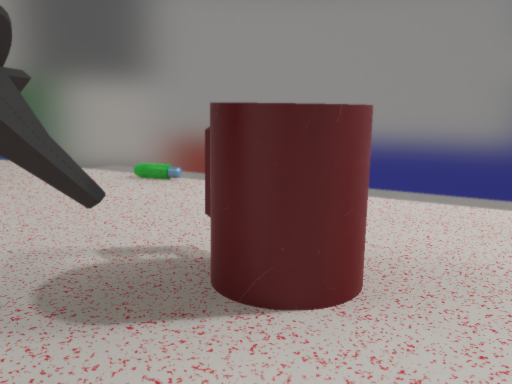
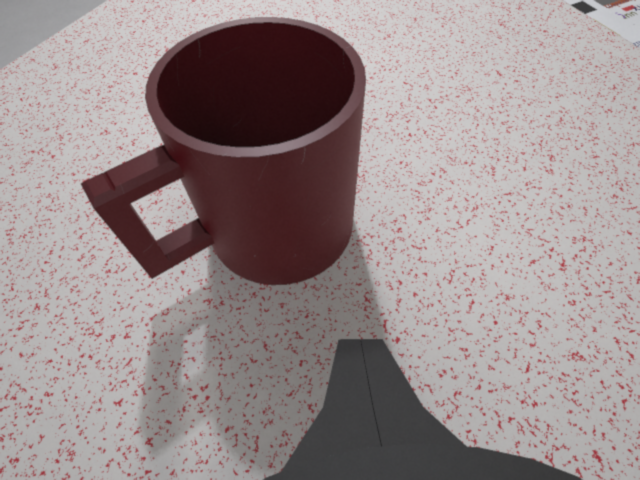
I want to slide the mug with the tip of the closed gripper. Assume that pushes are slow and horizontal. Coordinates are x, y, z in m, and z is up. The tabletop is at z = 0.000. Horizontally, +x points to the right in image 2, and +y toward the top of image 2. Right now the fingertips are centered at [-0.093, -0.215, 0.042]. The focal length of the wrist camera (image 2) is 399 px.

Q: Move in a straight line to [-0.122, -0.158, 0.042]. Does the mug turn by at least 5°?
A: No
